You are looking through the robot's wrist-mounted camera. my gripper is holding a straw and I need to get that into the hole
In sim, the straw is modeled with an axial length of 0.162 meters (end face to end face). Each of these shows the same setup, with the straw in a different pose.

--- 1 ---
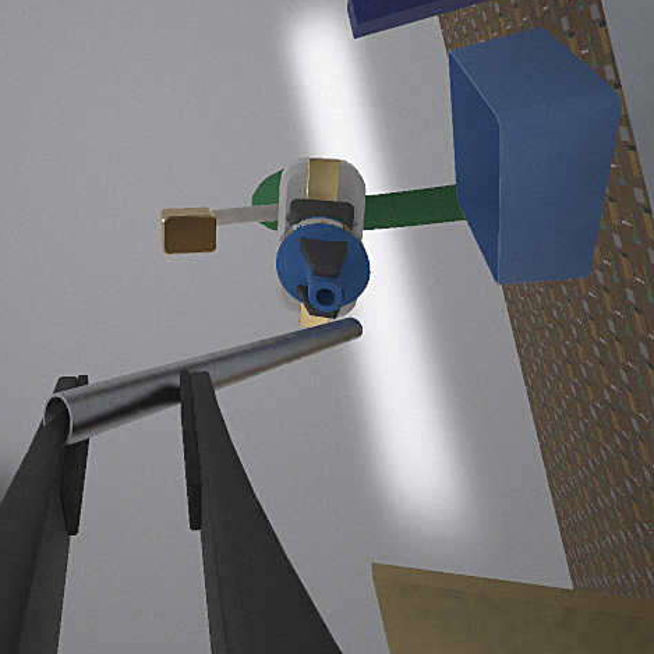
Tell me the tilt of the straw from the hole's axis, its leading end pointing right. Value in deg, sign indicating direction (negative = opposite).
21
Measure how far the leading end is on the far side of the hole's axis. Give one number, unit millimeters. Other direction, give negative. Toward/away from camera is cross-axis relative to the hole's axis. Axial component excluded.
-0.3
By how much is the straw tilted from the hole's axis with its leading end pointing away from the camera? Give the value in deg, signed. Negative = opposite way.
24
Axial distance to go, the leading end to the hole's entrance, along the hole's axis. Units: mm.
31.4 mm

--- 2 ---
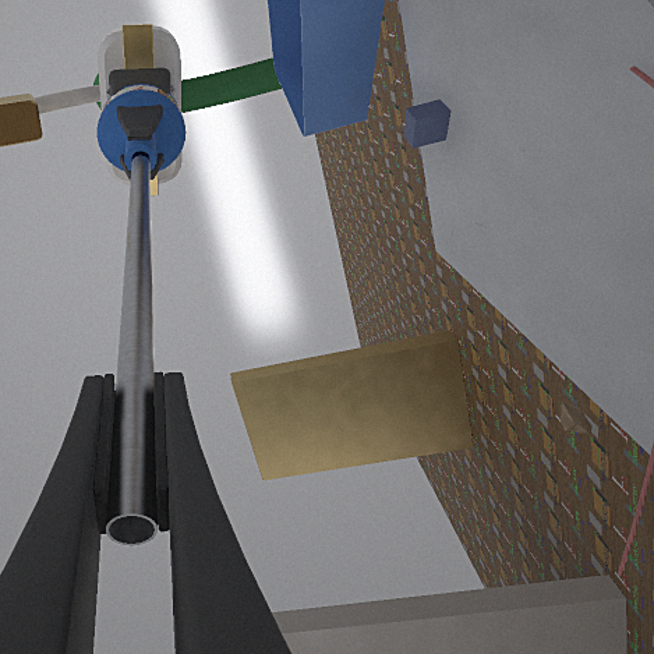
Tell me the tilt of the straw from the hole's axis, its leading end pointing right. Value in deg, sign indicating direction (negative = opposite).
0
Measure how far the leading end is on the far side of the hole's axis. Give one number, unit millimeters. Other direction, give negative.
0.0
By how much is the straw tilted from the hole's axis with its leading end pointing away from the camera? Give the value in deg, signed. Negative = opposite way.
0
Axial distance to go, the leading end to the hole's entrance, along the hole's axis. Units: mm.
5.5 mm
